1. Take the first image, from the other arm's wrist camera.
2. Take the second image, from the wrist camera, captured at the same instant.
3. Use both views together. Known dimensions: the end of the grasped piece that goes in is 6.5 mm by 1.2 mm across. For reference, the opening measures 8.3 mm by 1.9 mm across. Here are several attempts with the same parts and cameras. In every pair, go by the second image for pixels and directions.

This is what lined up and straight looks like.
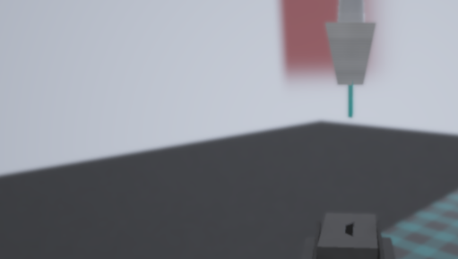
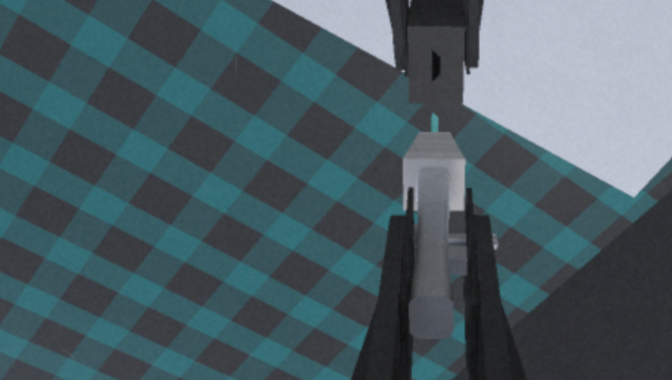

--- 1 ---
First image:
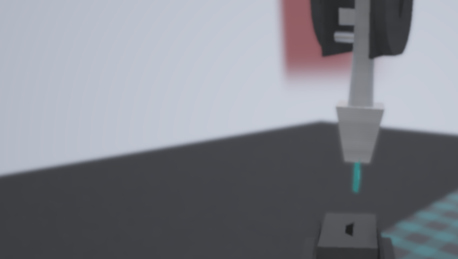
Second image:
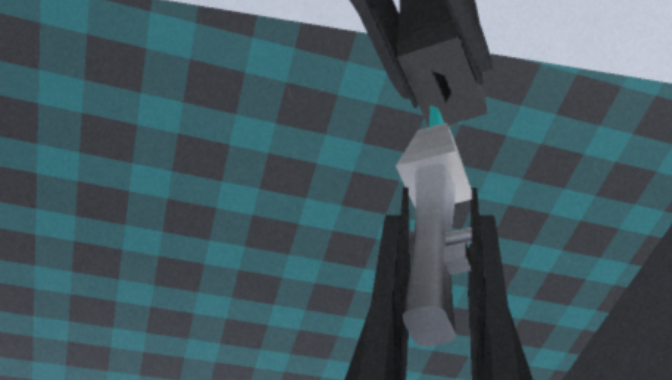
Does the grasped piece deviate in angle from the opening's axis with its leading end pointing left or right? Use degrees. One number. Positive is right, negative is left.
3

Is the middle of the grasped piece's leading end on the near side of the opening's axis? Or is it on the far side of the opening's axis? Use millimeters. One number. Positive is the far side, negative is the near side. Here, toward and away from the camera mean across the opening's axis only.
0

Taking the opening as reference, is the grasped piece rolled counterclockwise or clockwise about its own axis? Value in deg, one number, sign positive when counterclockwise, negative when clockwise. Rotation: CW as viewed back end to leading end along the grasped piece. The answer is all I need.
-1

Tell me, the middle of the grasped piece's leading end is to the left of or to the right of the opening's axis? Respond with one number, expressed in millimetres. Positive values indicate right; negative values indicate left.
-1

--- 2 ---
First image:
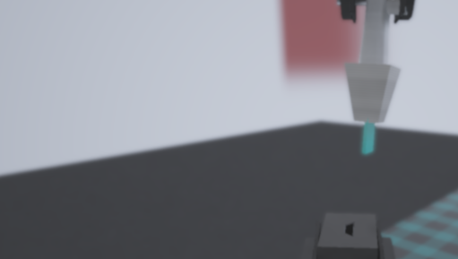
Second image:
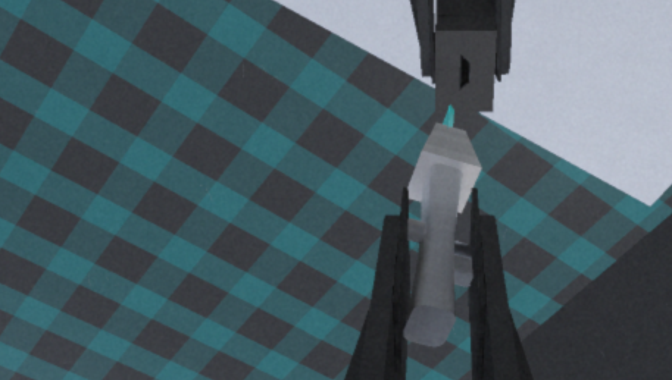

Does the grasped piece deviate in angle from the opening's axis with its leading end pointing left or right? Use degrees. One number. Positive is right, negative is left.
4

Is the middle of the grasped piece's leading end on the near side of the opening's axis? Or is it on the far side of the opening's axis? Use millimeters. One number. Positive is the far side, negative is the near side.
0

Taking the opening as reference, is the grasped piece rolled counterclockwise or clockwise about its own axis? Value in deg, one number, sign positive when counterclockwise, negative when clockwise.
-17

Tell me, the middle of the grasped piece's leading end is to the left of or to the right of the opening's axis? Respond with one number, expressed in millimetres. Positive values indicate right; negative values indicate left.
-4

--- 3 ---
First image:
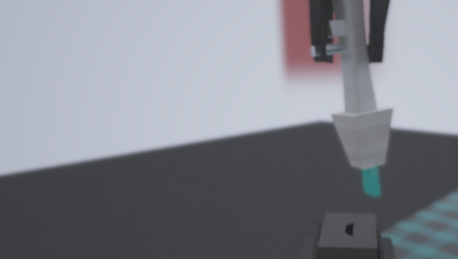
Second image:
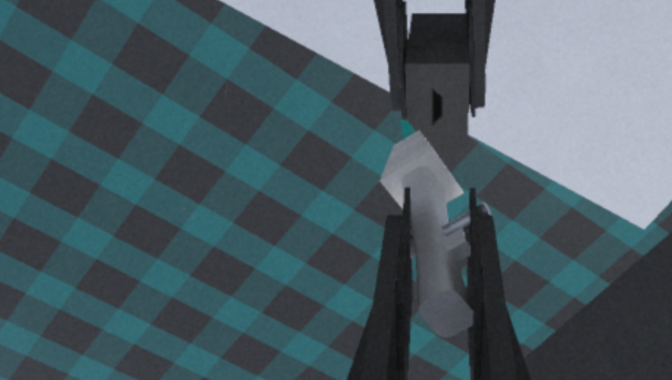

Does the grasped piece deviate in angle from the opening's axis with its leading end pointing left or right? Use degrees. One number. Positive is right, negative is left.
-8

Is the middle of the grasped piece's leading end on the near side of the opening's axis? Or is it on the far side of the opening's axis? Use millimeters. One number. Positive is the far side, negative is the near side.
1

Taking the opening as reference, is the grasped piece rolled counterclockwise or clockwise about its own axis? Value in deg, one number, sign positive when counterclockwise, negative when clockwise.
31

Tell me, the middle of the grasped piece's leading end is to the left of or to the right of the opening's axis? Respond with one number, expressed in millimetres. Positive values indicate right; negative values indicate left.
-5

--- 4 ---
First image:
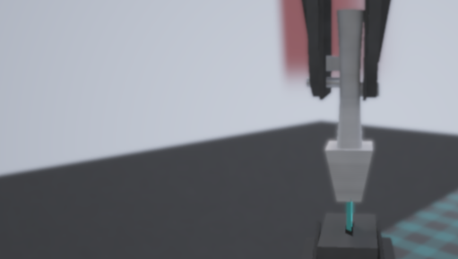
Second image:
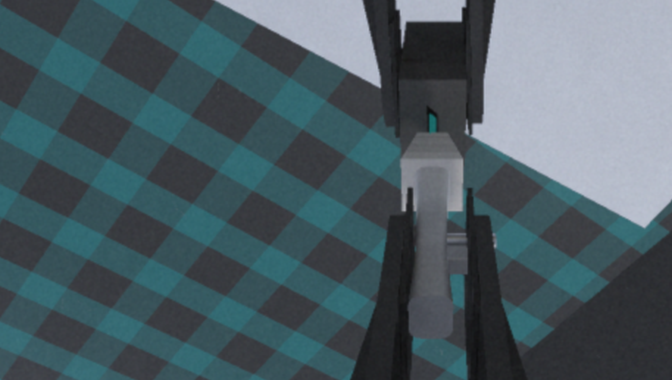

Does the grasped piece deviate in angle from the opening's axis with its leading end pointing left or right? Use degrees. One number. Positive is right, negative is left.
0

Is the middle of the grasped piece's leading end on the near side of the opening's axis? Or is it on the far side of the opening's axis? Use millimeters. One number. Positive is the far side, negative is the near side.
0

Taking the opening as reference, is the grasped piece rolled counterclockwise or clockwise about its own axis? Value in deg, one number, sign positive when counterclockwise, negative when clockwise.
0

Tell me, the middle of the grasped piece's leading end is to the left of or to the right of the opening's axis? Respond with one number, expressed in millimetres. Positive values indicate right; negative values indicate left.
0
